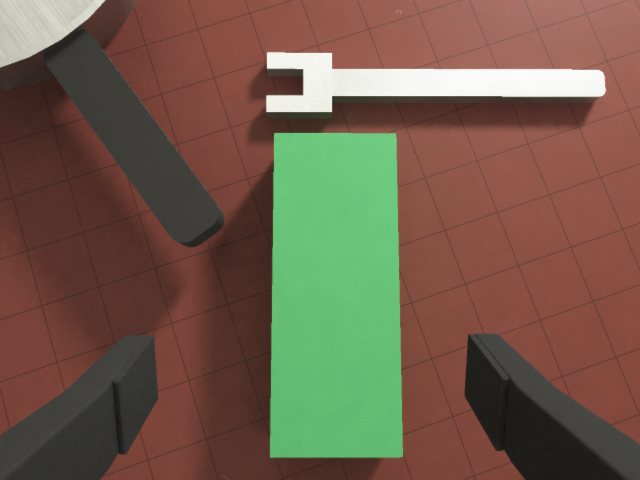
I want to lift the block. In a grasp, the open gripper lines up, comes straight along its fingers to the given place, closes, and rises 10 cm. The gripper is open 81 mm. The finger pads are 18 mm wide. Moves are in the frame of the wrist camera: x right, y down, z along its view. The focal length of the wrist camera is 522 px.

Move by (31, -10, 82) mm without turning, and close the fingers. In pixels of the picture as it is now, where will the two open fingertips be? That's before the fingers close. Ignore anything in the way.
(292, 295) and (485, 294)

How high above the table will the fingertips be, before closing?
15 mm

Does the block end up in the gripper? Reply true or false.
false
